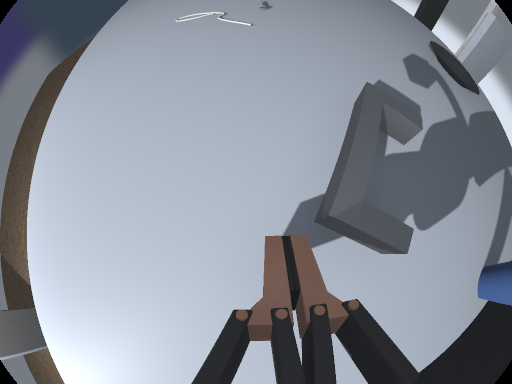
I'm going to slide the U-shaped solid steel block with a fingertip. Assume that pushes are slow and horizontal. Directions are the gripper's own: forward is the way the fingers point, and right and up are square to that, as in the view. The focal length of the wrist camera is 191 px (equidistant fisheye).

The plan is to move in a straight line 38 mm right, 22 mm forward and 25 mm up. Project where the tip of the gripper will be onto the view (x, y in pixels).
[336, 195]

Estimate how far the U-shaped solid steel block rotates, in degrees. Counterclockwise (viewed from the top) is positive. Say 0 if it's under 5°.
0
